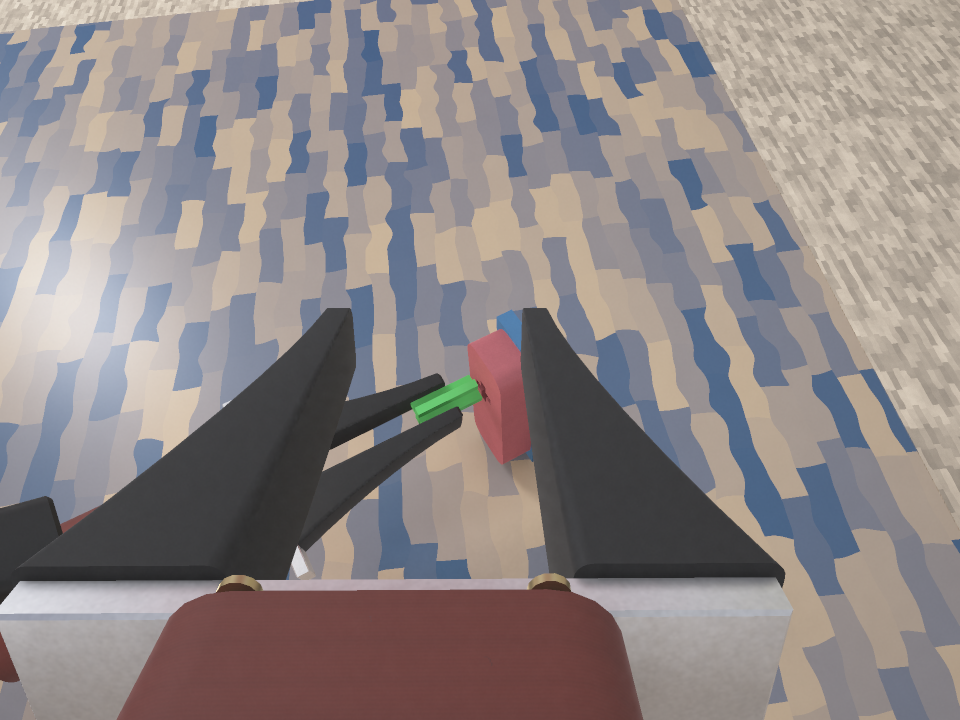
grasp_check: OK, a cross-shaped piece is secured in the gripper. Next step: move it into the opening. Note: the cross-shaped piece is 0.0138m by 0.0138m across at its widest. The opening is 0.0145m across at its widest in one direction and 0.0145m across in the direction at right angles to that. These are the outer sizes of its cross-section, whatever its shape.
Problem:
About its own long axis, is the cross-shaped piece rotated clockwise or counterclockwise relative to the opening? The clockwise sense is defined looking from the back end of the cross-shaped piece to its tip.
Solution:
clockwise
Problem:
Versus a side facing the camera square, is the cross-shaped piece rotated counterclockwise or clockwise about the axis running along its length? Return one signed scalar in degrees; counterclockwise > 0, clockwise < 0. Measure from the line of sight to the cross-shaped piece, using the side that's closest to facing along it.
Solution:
18
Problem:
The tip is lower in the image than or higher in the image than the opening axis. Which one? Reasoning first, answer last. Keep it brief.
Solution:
Tip at [475, 387], opening at [483, 391]
Gap along the axis ≈ 2.3 mm
Pushed straight in, it lands at [479, 385]
Its miss has a component of 7.6 px up in the image
Scale that way ≈ 1.99 px/mm
Offset = 7.6 / 1.99 = 3.8 mm
Answer: higher
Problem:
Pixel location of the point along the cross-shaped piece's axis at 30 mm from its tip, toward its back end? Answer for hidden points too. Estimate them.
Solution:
[422, 413]
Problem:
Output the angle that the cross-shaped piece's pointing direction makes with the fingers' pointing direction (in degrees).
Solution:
0°
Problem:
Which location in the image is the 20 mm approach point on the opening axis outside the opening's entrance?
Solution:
[448, 409]
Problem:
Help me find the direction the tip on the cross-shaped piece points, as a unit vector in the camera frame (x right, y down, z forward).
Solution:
[0.87, -0.42, 0.25]
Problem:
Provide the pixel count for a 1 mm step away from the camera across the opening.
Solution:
0.5
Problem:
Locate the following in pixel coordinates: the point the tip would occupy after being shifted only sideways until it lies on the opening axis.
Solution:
[479, 393]
